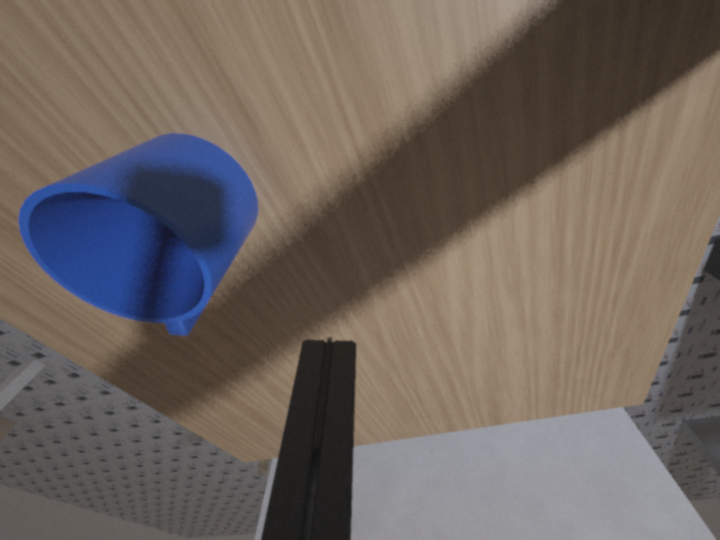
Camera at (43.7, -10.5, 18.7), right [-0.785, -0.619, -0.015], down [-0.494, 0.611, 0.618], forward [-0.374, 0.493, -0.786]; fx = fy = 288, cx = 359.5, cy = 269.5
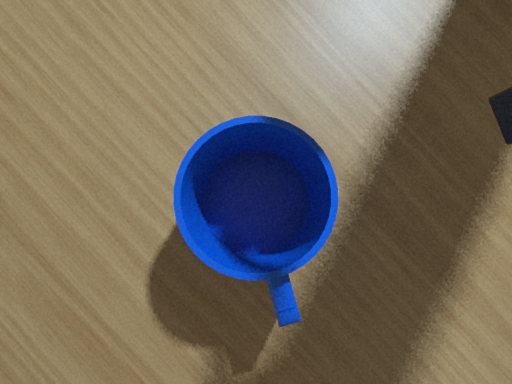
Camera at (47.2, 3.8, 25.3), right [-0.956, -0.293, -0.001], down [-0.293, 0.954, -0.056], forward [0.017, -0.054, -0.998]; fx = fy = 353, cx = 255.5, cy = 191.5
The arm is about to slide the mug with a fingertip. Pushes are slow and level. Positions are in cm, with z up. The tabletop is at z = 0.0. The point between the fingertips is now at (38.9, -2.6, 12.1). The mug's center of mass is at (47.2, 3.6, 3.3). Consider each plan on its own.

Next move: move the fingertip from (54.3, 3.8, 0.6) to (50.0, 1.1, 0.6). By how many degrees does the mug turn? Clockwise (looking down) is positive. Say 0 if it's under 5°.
36

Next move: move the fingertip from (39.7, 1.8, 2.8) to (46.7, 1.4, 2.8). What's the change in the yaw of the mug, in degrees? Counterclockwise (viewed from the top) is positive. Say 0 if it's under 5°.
34

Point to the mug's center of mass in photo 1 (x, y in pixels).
(176, 227)
